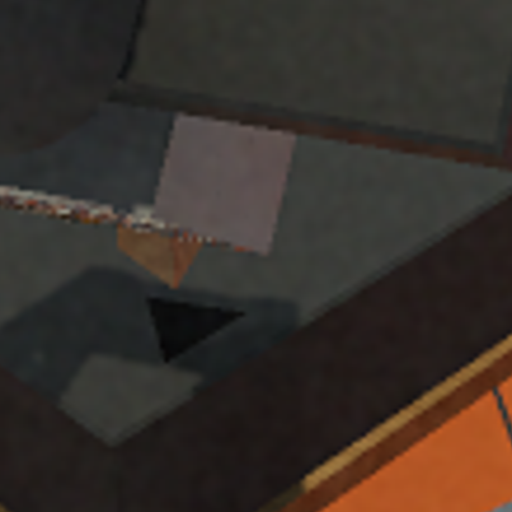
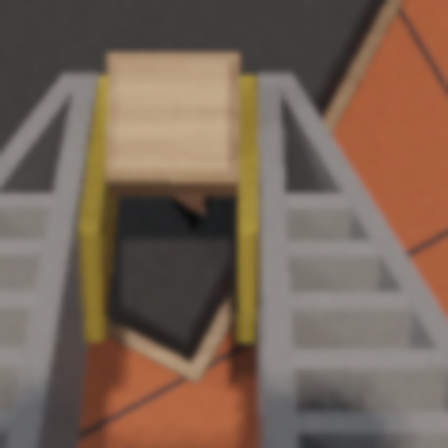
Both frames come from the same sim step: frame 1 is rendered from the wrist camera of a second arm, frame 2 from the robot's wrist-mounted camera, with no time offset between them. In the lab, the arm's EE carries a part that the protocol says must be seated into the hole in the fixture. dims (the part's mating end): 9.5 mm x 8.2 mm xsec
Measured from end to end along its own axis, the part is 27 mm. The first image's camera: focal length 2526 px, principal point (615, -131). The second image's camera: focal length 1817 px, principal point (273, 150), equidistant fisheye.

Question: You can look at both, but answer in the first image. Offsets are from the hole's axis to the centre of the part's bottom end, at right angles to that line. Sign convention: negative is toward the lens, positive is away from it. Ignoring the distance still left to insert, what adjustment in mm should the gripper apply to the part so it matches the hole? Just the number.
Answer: 1.1

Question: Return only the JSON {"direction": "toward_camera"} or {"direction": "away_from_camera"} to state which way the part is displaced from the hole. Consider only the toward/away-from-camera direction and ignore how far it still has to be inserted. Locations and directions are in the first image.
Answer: {"direction": "toward_camera"}

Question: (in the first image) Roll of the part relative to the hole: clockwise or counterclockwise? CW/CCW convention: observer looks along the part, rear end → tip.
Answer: counterclockwise

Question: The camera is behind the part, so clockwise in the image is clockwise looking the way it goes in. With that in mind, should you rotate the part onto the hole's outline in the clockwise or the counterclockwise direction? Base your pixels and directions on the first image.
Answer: Rotate it in the clockwise direction.
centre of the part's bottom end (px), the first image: (167, 257)
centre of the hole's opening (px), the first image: (186, 323)
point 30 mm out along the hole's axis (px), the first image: (173, 99)
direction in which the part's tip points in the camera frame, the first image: [-0.04, 0.87, 0.49]
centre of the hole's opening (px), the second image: (191, 177)
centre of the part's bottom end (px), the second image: (180, 173)
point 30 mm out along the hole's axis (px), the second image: (185, 116)
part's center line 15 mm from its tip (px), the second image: (176, 143)
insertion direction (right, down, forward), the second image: [-0.02, 0.22, 0.98]
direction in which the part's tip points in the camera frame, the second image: [-0.02, 0.22, 0.98]
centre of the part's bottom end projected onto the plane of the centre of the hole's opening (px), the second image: (182, 191)
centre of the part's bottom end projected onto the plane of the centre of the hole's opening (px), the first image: (171, 331)
